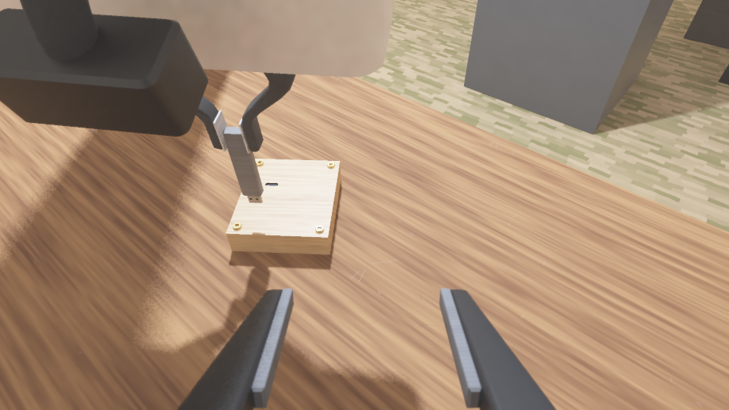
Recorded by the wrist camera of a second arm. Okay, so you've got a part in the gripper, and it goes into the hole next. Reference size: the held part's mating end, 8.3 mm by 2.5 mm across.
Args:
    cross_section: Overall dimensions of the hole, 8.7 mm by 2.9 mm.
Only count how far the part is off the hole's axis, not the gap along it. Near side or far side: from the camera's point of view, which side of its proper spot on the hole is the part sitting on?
Near side
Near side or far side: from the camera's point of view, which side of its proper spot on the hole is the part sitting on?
Near side
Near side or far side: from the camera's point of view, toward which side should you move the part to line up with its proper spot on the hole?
Far side
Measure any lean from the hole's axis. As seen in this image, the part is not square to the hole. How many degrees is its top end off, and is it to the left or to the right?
2 degrees, to the left
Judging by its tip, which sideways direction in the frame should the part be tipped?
Left
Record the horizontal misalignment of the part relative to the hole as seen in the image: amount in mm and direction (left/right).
11.6 mm left
